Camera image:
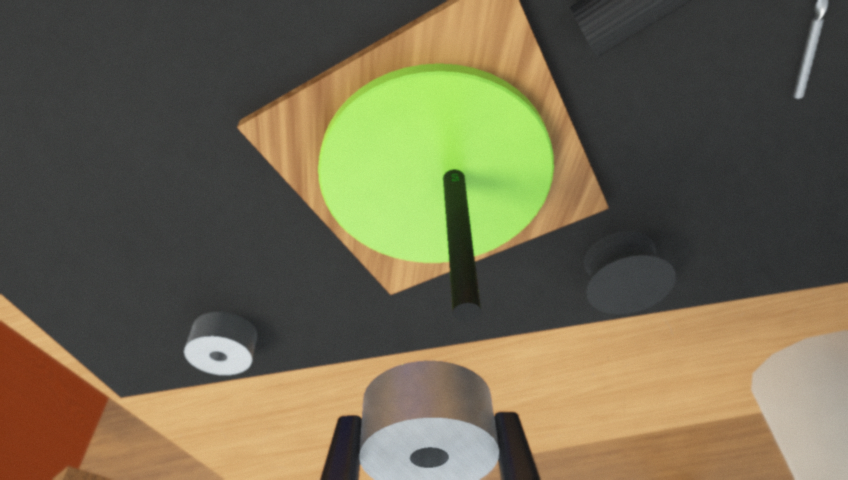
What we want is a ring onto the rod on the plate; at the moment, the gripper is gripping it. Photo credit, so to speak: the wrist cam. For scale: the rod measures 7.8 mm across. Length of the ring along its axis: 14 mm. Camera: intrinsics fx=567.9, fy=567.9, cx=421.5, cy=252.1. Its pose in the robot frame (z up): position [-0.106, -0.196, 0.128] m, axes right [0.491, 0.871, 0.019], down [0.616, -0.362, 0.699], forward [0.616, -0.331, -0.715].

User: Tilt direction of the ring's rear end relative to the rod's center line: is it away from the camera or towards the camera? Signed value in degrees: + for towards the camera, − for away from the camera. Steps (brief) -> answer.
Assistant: If it were straight, the ring would be seen about 59° from end-on
It's seen about 55° from end-on
Its rear end leans 59 - 55 = 4° towards the camera, so its leading end points away from the camera
Answer: 4
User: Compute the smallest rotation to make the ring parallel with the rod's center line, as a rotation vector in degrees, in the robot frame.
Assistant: [2, 3, 0]
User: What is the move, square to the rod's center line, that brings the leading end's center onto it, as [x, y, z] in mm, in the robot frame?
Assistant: [7.7, 8.9, 0.0]
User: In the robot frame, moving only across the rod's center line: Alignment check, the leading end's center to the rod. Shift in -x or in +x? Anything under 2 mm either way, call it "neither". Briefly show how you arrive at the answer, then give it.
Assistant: Move right ≈ 11.3 mm, along [0.43, 0.90, 0.00]
Move away from the camera ≈ 3.1 mm, along [0.90, -0.43, 0.00]
x: 11.3 × 0.43 + 3.1 × 0.9 = 7.6 mm
Answer: +x
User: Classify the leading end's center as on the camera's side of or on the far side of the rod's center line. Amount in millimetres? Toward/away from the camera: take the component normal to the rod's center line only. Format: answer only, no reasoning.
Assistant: camera's side, 3.1 mm
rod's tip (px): (466, 312)
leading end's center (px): (427, 400)
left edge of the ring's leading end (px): (363, 404)
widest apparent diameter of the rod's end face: 29 px
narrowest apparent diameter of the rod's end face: 18 px
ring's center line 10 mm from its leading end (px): (428, 439)
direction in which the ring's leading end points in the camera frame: [-0.03, -0.65, 0.76]
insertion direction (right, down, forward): [-0.02, -0.70, 0.71]
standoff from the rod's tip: 28.1 mm
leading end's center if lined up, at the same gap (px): (475, 405)
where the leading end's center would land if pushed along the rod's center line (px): (424, 307)
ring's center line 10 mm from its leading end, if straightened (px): (428, 440)
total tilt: 4°
